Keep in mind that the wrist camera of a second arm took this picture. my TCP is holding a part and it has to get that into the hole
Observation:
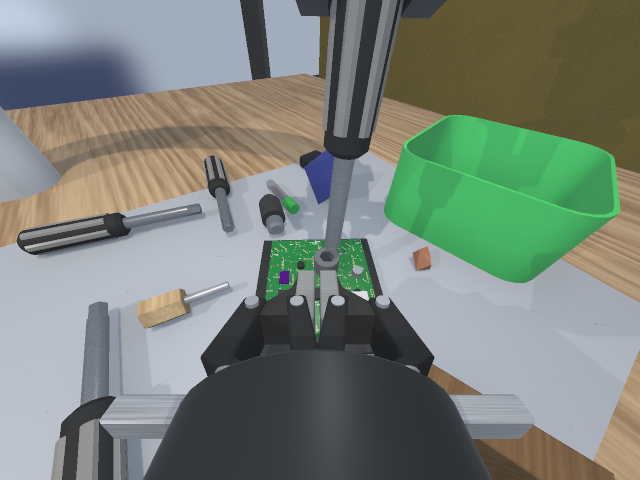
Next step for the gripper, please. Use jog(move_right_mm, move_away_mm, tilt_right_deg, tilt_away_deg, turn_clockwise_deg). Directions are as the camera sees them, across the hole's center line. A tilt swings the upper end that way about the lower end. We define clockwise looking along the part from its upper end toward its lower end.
jog(-2.5, 1.3, -1, -4, -8)
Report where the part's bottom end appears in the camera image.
(331, 246)
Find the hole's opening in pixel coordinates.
(326, 256)
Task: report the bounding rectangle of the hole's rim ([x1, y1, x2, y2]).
[319, 251, 334, 261]
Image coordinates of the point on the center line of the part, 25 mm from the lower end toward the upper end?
(336, 214)
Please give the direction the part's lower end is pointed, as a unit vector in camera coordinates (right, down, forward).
[-0.06, 0.74, 0.67]
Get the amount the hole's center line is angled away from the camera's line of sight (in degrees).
40 degrees
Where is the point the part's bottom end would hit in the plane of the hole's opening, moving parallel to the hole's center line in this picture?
(330, 258)
